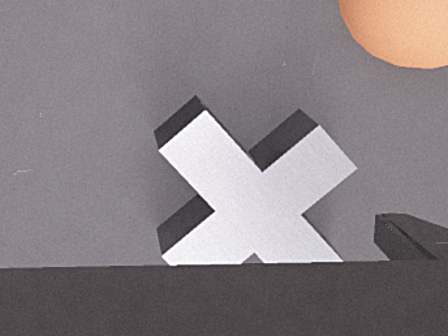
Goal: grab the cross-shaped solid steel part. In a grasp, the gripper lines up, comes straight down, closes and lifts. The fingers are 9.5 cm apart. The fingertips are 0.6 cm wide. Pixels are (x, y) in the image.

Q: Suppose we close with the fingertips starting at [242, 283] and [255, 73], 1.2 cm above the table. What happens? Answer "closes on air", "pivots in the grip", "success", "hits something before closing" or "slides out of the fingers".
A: success
